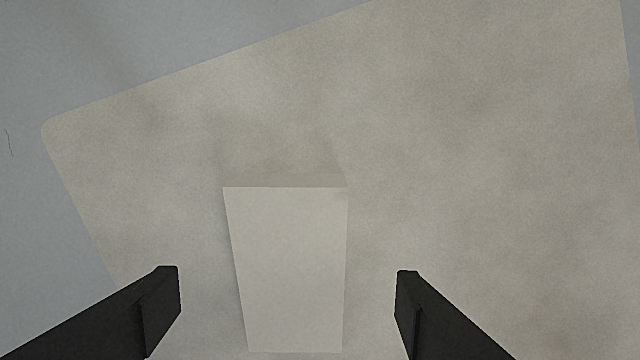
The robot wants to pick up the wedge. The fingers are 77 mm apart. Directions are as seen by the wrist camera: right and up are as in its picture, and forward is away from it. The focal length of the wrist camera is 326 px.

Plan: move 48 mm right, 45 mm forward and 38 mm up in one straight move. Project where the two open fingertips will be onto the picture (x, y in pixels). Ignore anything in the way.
(314, 183) and (470, 185)

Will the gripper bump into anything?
Yes
